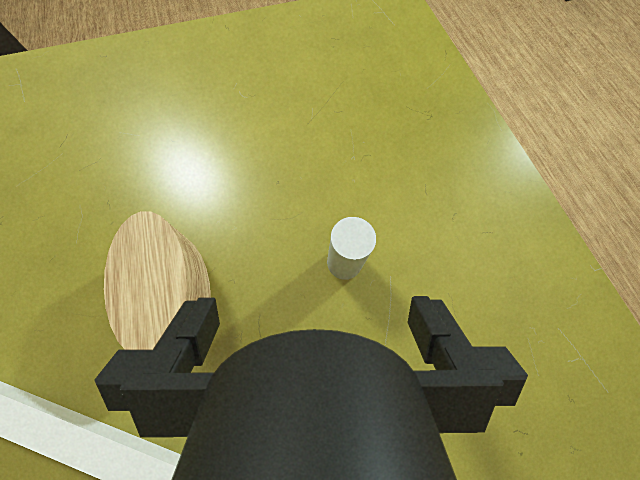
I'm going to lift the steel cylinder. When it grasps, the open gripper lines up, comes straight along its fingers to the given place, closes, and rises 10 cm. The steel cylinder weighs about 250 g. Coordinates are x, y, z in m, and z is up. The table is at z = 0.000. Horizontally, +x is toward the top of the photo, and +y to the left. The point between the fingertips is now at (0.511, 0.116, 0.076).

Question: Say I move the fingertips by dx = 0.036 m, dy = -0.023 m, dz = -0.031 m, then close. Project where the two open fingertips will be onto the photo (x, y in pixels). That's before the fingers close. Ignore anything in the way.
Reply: (278, 256) and (424, 256)

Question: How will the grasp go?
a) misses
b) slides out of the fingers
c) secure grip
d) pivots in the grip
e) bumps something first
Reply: c

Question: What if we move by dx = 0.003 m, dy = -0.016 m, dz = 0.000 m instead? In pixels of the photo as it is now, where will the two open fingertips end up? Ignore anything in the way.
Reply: (251, 305) and (440, 304)

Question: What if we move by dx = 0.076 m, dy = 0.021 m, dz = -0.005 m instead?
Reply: (199, 176) and (356, 177)
